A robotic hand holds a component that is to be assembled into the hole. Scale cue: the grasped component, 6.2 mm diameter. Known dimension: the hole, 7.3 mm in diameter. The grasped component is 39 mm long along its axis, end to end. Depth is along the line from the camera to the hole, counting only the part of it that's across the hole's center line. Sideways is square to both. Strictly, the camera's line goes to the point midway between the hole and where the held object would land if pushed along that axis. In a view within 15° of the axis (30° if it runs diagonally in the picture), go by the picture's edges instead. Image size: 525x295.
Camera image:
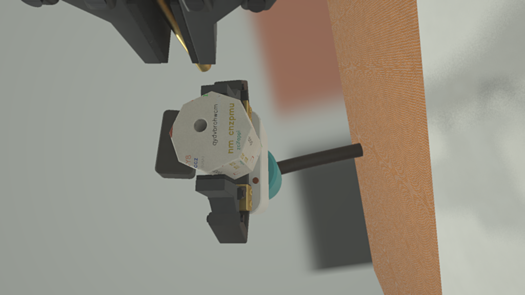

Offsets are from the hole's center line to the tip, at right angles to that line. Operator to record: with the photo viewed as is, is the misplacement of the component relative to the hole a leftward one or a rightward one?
Rightward
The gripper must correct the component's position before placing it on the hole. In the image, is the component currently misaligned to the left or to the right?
To the right
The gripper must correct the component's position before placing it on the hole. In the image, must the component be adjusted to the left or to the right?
To the left
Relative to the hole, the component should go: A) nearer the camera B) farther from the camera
A
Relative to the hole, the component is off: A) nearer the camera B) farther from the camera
B
